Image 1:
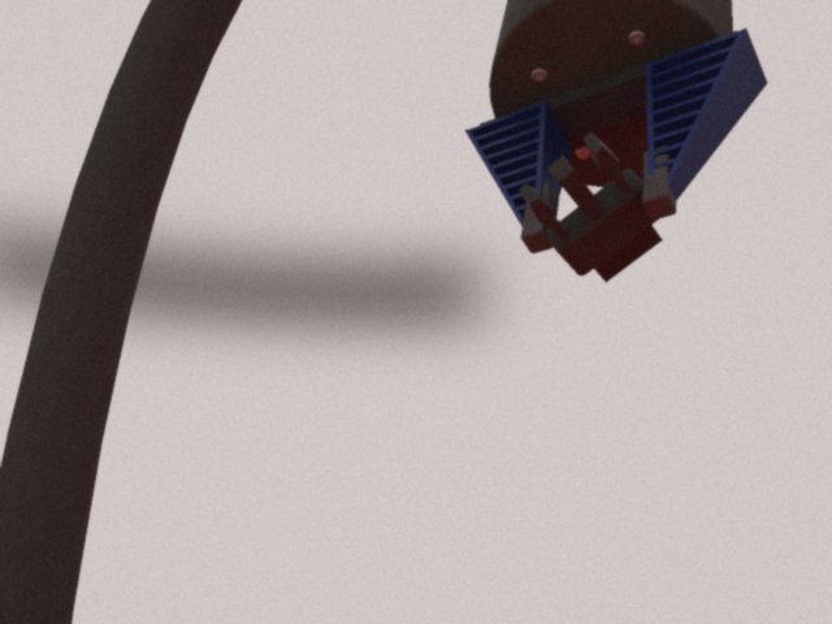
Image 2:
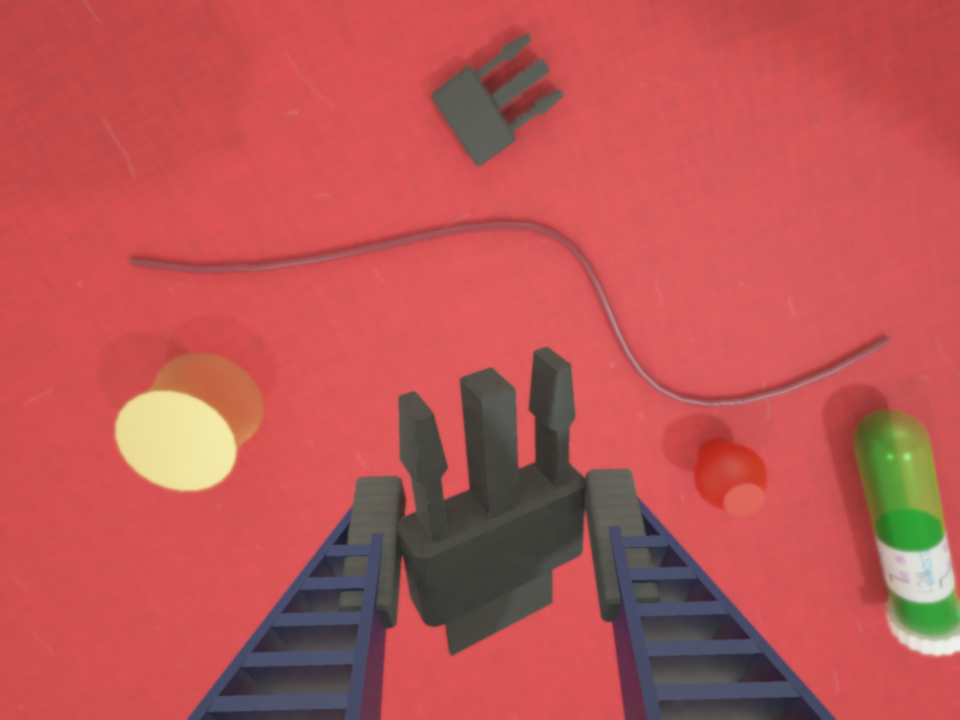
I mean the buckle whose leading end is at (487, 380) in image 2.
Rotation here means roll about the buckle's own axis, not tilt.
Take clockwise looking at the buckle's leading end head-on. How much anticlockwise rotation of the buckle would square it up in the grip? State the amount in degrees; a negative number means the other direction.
-28

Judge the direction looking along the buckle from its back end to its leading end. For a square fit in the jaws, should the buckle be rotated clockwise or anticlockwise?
Anticlockwise
